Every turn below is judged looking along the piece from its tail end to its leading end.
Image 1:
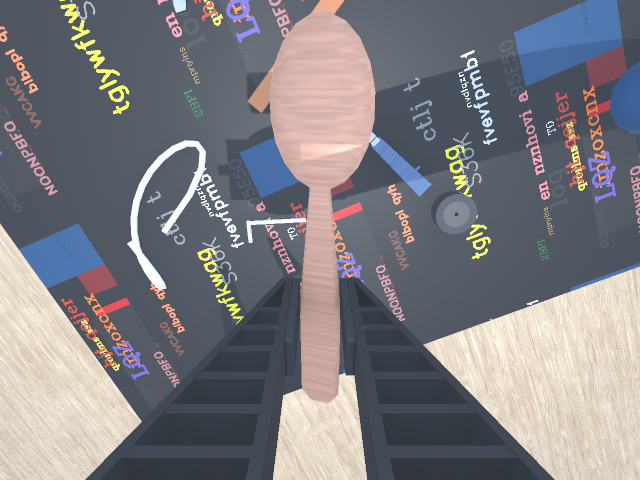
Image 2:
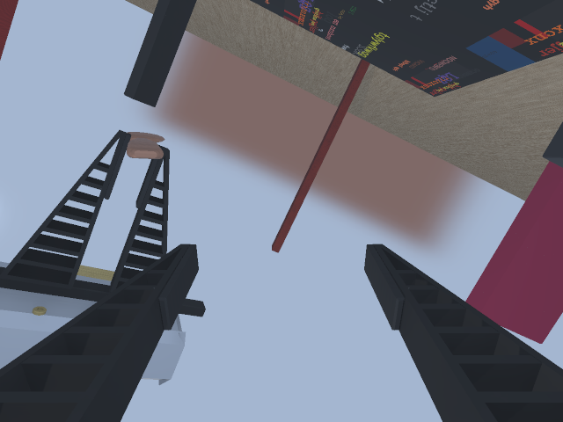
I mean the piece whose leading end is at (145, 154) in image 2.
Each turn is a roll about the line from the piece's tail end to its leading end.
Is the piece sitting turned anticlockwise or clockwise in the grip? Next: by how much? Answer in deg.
clockwise, 19 deg
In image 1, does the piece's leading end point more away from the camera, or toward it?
away
